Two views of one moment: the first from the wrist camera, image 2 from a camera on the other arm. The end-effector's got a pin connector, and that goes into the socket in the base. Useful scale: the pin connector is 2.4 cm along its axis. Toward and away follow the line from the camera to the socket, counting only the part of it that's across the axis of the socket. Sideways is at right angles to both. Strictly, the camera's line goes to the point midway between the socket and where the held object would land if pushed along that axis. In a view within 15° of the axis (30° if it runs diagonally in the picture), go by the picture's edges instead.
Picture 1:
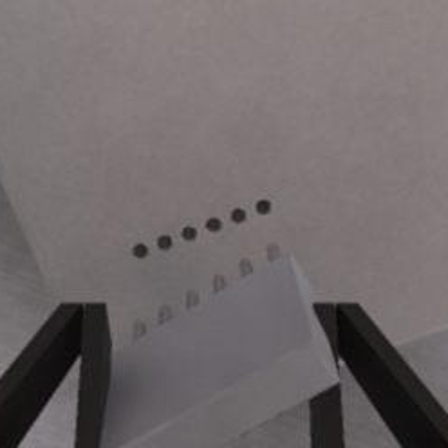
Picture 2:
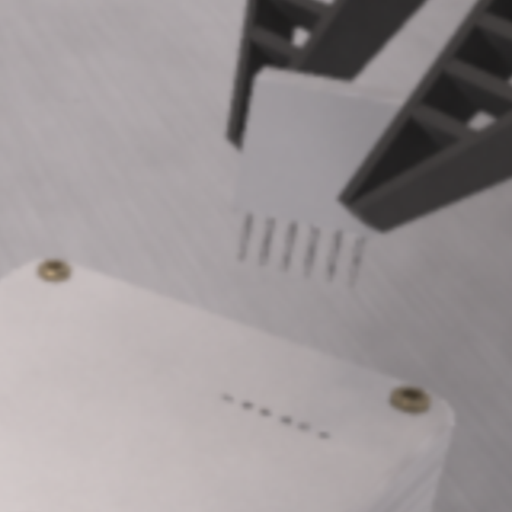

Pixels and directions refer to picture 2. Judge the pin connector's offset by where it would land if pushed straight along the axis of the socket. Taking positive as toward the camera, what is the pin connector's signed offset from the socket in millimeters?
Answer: +1.2 mm
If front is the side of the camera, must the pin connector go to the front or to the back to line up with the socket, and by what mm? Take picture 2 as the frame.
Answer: To the back, 1.2 mm.
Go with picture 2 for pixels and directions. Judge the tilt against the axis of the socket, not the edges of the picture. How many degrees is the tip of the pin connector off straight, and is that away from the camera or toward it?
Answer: 2°, toward the camera
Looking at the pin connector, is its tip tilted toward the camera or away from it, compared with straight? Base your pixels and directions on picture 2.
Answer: toward
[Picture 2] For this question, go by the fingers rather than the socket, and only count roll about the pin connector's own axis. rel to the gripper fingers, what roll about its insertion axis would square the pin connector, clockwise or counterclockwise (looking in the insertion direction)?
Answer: clockwise
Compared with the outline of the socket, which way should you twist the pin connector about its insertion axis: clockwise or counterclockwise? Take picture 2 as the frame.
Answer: Twist it clockwise.
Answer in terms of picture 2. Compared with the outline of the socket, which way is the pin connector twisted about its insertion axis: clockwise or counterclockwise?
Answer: It's twisted counterclockwise.
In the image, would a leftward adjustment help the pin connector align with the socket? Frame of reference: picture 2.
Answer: No
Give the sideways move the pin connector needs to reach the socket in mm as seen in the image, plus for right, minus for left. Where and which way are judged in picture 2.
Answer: +1.3 mm
